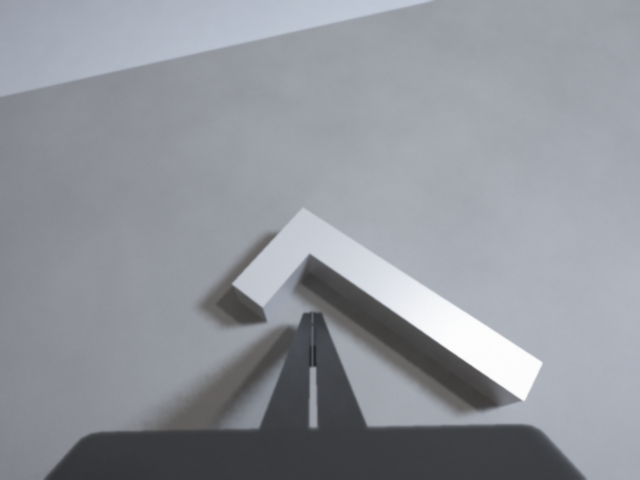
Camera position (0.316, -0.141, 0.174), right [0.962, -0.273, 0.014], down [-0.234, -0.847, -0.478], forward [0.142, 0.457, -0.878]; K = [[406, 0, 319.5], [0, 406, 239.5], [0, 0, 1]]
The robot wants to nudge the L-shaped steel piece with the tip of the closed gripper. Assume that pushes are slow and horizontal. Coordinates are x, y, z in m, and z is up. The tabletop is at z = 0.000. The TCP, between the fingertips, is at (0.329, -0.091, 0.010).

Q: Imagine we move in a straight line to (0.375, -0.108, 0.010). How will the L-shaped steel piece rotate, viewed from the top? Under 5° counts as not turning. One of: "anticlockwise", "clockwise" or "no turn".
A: anticlockwise
